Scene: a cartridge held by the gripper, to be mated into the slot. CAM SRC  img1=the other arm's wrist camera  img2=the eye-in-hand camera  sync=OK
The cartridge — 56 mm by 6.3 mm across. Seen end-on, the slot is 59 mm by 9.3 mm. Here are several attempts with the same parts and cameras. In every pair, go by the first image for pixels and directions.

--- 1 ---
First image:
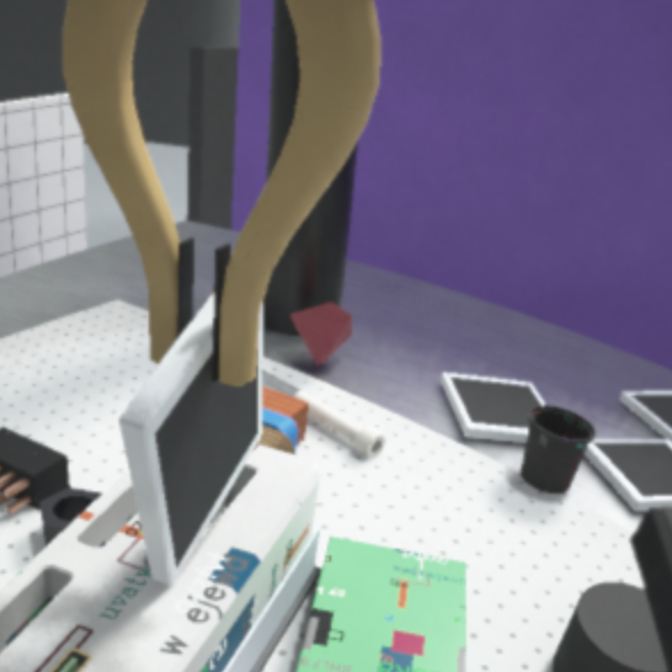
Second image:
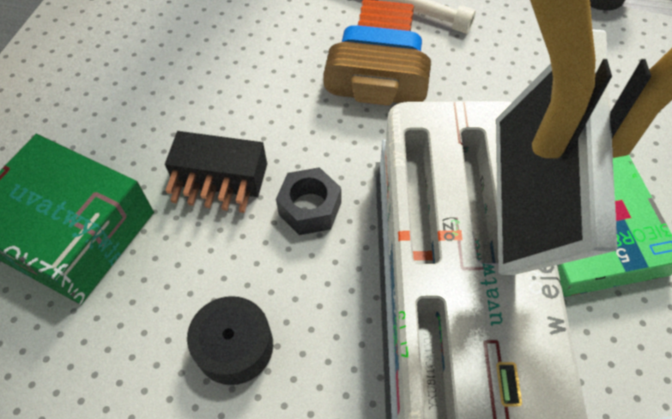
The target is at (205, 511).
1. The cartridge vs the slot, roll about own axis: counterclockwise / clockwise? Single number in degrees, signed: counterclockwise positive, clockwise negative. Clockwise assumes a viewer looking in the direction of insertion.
-1
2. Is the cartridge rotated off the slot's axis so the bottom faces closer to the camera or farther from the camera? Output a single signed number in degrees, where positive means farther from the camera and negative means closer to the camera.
20
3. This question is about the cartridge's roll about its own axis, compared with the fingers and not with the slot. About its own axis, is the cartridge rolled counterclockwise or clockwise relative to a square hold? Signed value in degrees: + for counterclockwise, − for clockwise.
-1

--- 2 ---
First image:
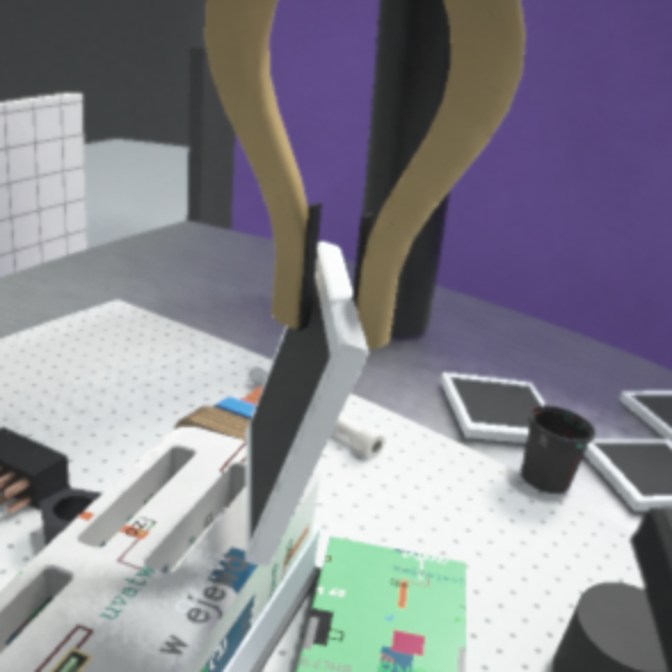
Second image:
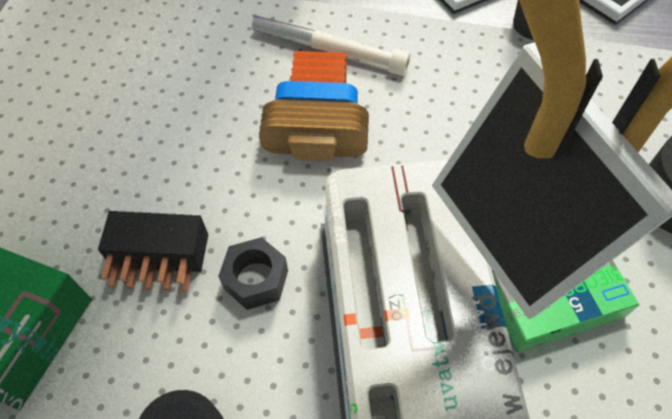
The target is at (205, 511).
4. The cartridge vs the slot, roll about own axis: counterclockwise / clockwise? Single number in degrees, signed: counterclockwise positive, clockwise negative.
25
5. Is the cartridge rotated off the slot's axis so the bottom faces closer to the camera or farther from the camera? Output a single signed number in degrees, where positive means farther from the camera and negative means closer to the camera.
6
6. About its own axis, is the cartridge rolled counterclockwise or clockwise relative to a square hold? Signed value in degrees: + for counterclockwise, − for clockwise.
32

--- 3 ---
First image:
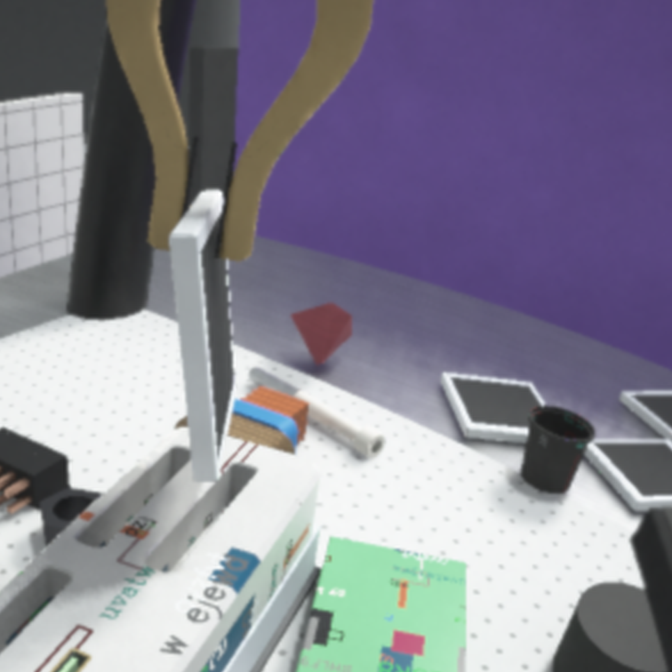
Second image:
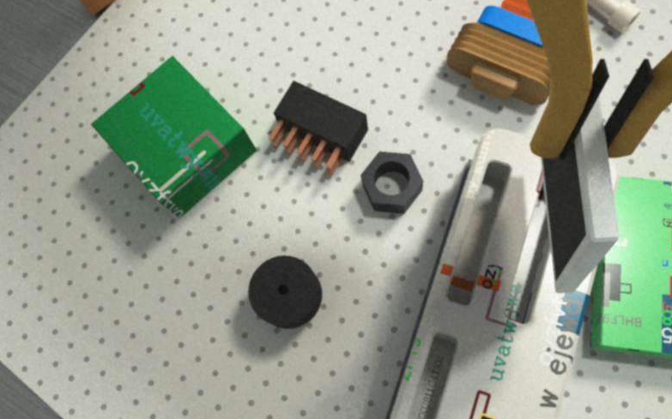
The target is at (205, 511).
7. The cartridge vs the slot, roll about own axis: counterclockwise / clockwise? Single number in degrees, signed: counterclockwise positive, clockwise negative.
20
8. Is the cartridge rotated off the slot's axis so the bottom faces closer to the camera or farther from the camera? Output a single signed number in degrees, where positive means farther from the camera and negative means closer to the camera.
-2
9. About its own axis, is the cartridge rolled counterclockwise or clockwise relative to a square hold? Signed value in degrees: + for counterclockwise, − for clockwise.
0
